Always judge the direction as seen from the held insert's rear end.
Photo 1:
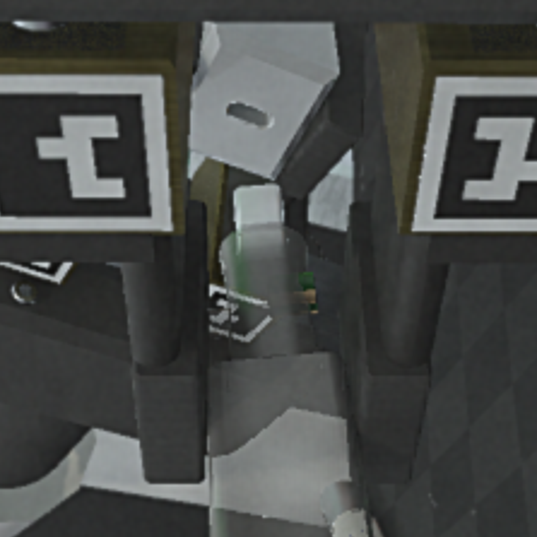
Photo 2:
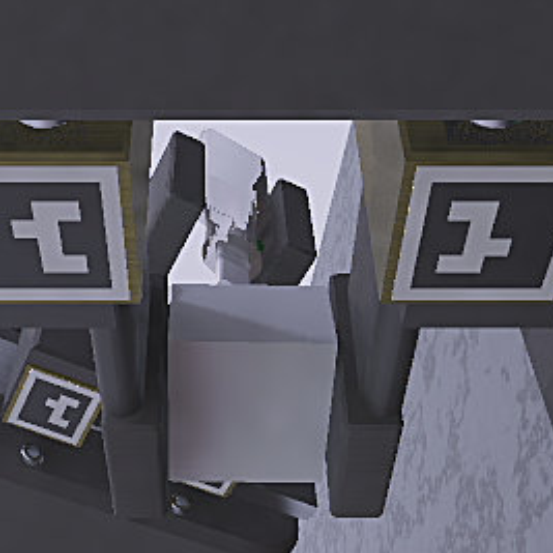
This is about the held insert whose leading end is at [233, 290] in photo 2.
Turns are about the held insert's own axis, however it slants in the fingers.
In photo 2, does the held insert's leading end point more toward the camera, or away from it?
Toward
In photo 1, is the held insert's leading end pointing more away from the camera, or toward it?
Away
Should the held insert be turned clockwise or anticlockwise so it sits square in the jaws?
Clockwise
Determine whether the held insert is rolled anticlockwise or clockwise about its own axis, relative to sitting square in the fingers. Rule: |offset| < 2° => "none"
Anticlockwise
